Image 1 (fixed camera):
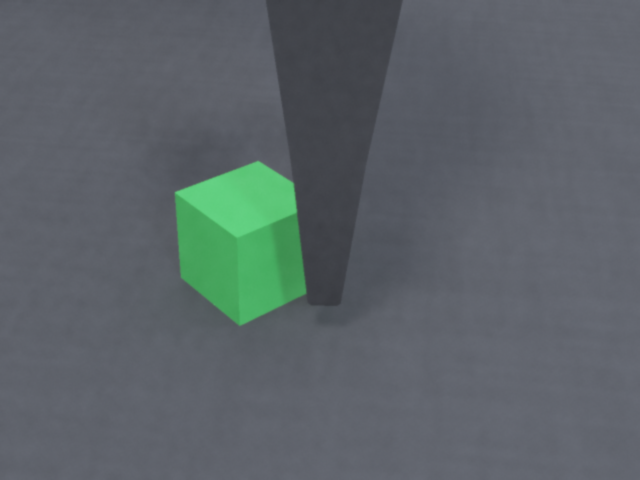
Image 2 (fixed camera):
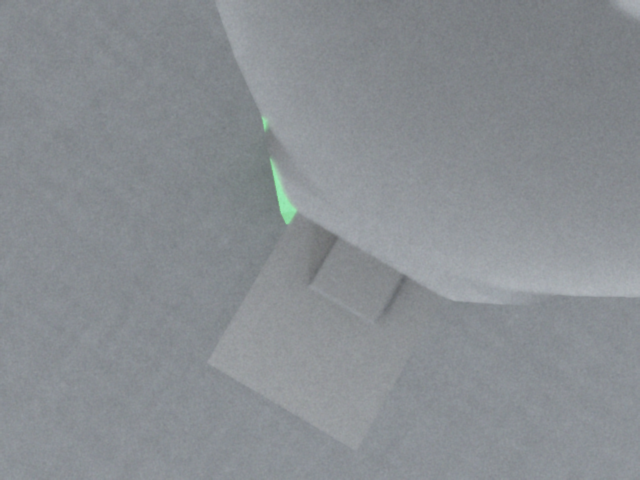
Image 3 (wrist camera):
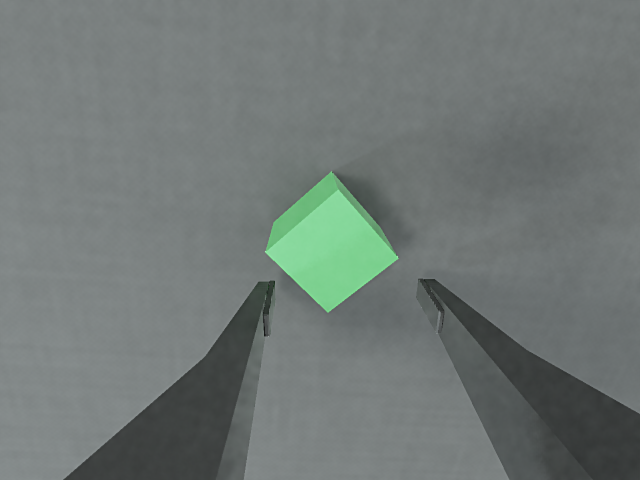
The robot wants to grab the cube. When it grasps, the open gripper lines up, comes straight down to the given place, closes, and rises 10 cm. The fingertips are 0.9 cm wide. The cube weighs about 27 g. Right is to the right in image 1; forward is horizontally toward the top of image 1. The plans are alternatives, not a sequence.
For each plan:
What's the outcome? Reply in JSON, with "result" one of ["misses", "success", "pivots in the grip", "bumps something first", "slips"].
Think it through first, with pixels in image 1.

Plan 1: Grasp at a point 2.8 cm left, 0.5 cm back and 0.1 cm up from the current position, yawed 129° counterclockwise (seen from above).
Open fingertips: (153, 277) and (308, 215)
Their height above the table: 1.2 cm
Way in: clear.
The fingers overlap it by 1.8 cm from their tips.
Width at the pads: 3.0 cm
Once gripped, the pads press on it head-on.
Weight: about 27 g
Center of mass: (249, 240), 0.4 cm horizontally from the middle of where it's gripped
The pads can hold that.
Answer: {"result": "success"}

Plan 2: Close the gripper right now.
Open fingertips: (324, 294) and (326, 192)
Their height above the table: 1.2 cm
Way in: clear.
The fingers overlap it by 1.9 cm from their tips.
They meet a corner or a slope.
That's too steep for friction to hold.
Answer: {"result": "slips"}

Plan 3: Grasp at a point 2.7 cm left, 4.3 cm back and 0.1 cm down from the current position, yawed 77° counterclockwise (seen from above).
Open fingertips: (131, 309) and (328, 345)
Their height above the table: 1.1 cm
Way in: clear.
Between the pads: nothing. They close 1.0 cm to the side of it.
Answer: {"result": "misses"}

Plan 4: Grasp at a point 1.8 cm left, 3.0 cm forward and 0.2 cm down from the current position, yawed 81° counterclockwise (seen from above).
Open fingertips: (191, 186) and (355, 204)
Their height above the table: 0.9 cm
Way in: clear.
Between the pads: nothing. They close 1.1 cm to the side of it.
Answer: {"result": "misses"}

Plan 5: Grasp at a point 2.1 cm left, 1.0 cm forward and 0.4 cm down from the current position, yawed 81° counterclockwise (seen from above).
Open fingertips: (174, 221) and (347, 241)
Their height above the table: 0.8 cm
Way in: clear.
The fingers overlap it by 2.3 cm from their tips.
They meet a corner or a slope.
That's too steep for friction to hold.
Answer: {"result": "slips"}

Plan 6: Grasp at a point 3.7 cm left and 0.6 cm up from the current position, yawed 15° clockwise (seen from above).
Open fingertips: (168, 271) and (237, 176)
Their height above the table: 1.8 cm
Way in: clear.
The fingers overlap it by 1.3 cm from their tips.
They meet a corner or a slope.
That's too steep for friction to hold.
Answer: {"result": "slips"}
